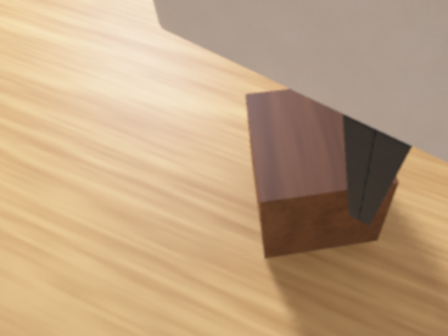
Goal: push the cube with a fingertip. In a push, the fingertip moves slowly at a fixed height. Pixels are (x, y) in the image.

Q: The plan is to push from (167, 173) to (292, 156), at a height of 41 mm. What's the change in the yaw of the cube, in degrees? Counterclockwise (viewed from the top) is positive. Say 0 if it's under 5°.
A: 0
